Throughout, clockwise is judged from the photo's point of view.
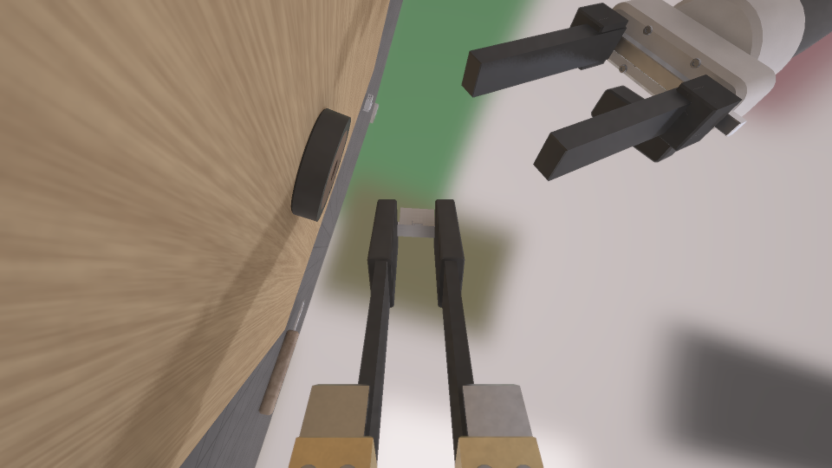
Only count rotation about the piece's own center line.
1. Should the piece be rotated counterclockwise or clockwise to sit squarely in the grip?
counterclockwise

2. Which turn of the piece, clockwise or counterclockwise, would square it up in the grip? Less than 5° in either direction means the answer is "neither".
neither
